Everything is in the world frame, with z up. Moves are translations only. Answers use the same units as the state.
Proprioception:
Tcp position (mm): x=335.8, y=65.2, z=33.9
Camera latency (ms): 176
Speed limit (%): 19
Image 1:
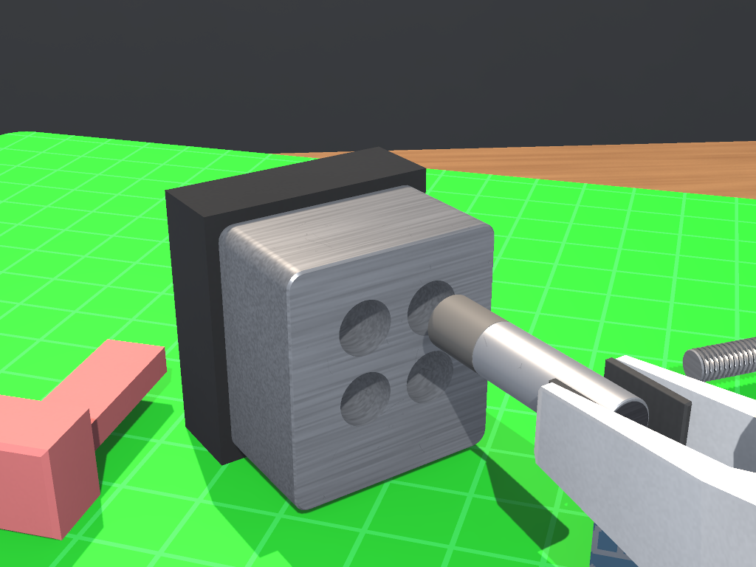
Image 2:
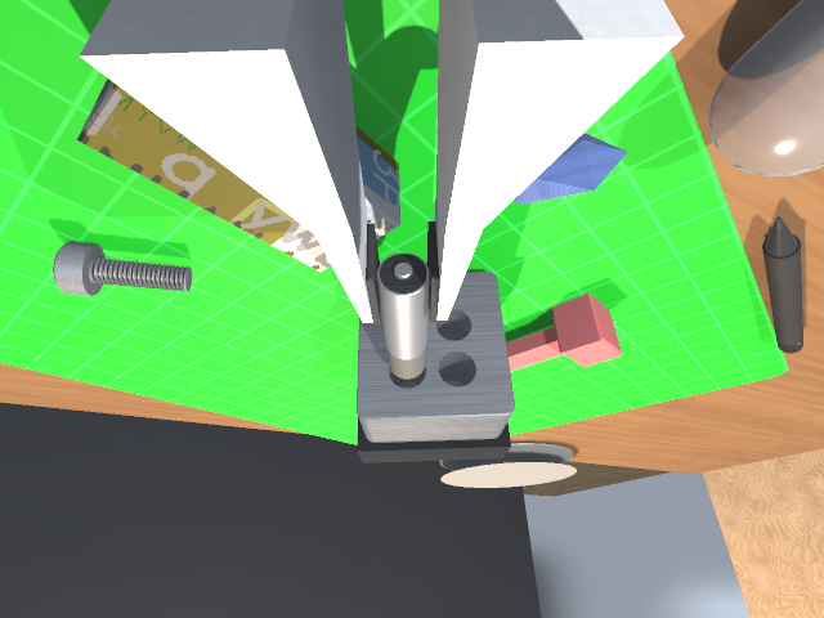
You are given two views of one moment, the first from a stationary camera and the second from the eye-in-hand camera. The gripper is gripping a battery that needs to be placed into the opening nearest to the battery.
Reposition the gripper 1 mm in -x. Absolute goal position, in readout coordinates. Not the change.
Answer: x=334.8, y=65.2, z=33.9
